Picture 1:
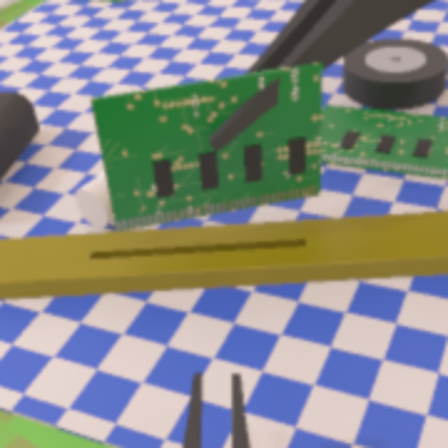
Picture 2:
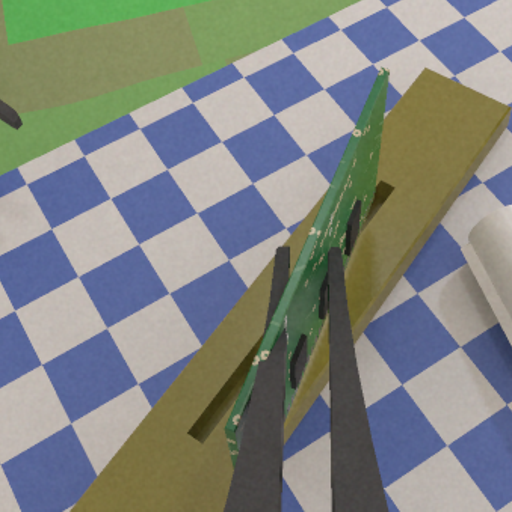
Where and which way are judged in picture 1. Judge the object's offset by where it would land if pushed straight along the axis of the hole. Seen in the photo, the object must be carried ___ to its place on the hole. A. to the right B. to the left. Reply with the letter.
B

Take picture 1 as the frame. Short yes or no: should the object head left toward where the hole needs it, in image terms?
Yes

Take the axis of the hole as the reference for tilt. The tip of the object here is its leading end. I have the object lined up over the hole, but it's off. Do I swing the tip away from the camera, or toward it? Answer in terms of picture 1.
Away from the camera.

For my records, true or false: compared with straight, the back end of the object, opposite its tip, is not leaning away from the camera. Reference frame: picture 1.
False

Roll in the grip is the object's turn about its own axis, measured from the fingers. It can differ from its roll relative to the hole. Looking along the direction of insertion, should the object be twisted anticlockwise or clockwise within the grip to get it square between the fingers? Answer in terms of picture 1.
anticlockwise

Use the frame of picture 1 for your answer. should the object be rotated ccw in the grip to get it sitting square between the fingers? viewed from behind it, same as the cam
yes

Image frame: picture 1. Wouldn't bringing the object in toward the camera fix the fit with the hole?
Yes

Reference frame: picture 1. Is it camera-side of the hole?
No.

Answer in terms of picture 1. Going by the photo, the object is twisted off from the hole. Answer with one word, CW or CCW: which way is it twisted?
CCW
